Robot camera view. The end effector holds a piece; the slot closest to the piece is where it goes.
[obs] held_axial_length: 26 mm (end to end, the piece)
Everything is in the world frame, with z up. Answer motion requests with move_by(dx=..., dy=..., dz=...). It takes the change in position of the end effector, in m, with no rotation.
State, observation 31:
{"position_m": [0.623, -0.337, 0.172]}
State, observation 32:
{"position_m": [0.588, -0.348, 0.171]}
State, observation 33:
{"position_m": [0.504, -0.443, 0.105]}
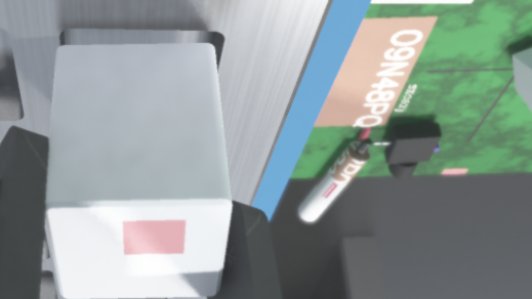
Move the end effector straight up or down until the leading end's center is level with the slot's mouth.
move_by(dx=0.000, dy=0.000, dz=-0.003)

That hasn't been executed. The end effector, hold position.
move_by(dx=0.000, dy=0.000, dz=0.000)
